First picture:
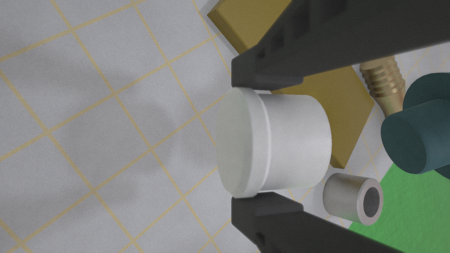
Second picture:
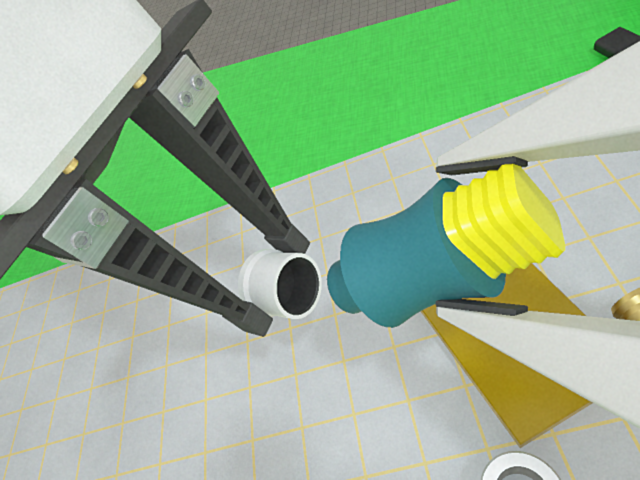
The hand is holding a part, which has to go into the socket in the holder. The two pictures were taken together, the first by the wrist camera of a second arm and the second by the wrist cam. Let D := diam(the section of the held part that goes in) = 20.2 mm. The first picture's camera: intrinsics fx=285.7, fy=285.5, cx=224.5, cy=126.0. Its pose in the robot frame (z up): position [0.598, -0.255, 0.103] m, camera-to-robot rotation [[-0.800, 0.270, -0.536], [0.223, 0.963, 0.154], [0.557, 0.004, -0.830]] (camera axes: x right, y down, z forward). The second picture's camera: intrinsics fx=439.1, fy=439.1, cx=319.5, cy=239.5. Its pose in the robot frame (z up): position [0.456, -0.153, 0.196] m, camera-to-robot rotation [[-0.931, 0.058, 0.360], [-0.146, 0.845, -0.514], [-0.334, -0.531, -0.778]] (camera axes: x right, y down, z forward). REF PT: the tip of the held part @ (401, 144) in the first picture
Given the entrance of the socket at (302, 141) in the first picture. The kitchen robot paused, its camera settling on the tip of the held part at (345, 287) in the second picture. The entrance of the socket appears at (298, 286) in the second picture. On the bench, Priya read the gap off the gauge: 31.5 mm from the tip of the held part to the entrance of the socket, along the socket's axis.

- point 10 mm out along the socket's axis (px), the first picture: (330, 140)
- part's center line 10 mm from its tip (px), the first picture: (429, 134)
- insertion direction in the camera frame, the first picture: [-0.96, 0.00, -0.28]
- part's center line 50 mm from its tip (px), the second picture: (467, 237)
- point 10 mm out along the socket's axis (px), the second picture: (315, 287)
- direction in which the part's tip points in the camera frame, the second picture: [-0.67, 0.36, 0.64]
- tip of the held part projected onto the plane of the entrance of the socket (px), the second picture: (288, 281)
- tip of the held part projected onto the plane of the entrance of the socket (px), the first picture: (313, 146)

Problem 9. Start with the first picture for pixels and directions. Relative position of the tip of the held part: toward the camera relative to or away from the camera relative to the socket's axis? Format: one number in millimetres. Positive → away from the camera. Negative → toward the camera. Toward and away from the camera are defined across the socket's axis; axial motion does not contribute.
-5.9

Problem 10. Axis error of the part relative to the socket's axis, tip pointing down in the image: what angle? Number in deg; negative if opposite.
+17

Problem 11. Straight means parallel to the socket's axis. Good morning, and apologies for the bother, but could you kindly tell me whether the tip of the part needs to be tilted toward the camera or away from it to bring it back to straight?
Toward

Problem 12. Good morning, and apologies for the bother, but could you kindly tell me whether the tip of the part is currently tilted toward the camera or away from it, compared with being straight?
Away
